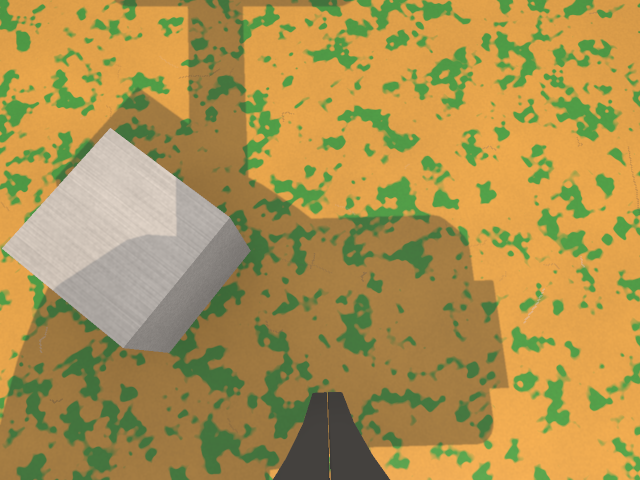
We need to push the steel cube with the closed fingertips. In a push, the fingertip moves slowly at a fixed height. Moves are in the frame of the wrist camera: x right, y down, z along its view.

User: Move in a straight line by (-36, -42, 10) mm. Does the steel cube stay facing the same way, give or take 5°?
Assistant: No

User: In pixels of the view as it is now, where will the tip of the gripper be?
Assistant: (185, 222)

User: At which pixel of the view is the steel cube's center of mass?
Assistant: (142, 249)

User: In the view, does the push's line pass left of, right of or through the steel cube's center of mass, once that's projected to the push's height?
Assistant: Right of it

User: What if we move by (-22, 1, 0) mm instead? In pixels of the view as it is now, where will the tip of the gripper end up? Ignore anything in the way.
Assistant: (232, 406)
